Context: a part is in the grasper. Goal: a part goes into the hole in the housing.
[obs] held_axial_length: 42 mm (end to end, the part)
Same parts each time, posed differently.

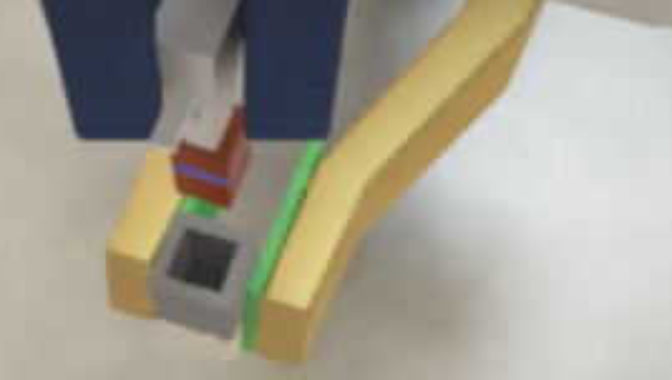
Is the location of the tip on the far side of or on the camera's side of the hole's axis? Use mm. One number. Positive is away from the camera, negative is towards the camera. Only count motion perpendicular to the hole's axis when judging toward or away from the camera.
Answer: 7.8
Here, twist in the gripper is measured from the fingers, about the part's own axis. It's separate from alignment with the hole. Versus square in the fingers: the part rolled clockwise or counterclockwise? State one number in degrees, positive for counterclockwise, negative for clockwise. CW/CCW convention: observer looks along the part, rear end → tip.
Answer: -20
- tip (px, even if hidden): (213, 177)

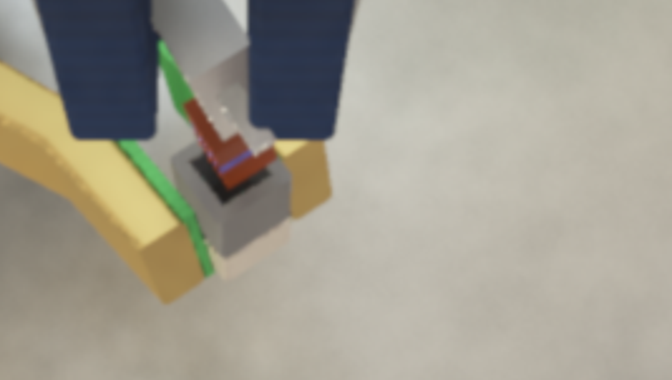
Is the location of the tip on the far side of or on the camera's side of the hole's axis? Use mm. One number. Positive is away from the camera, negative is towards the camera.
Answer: 1.0
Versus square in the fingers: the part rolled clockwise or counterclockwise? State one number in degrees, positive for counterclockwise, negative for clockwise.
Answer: 31
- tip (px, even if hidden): (238, 152)

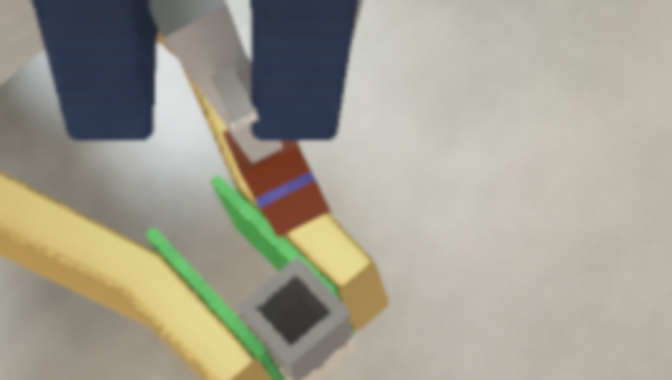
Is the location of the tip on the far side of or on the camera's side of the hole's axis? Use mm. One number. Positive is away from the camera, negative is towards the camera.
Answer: 6.1
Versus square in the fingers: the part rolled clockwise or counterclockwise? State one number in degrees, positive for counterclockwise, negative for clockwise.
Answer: 19
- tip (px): (294, 204)

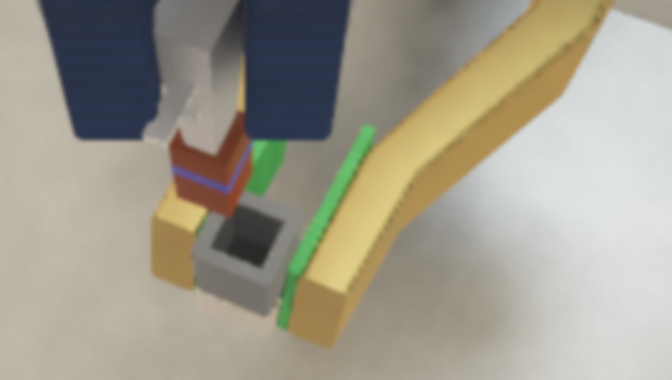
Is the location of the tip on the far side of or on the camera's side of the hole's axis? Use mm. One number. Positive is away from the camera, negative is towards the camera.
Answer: 2.4
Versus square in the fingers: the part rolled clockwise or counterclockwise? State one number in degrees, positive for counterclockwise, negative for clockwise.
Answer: -24
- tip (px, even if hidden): (215, 185)

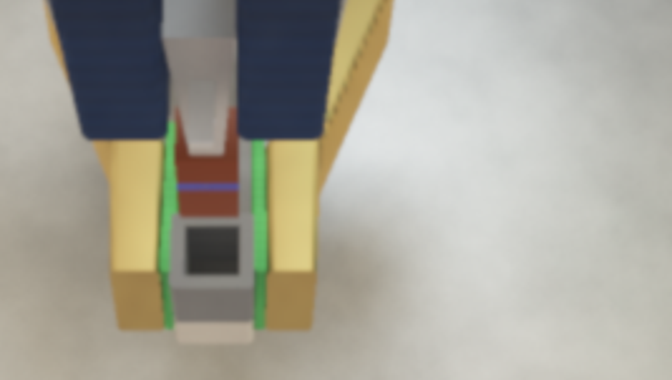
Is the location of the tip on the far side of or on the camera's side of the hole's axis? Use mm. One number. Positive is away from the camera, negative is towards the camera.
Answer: 0.0
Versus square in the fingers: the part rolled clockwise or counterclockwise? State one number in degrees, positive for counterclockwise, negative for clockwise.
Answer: 0
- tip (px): (209, 193)

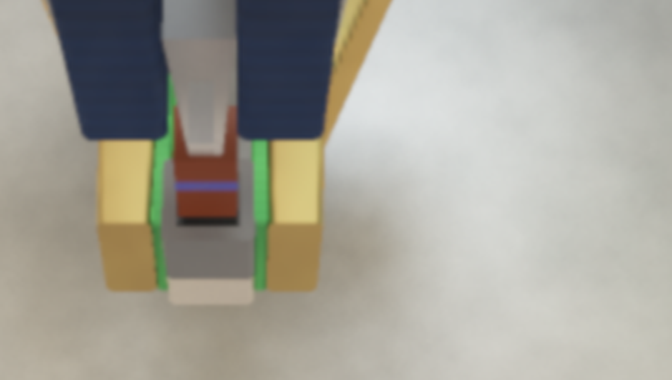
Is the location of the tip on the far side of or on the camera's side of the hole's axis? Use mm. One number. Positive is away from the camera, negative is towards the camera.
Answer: 0.0
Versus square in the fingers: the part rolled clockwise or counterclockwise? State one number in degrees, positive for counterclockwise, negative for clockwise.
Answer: 0
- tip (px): (208, 192)

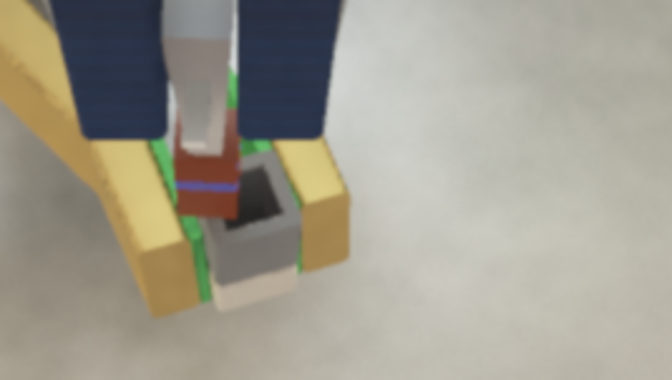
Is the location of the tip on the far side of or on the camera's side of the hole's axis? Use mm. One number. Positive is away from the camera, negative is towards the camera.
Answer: -1.2
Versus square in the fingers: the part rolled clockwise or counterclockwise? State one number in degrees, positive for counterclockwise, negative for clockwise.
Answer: -3
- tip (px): (209, 193)
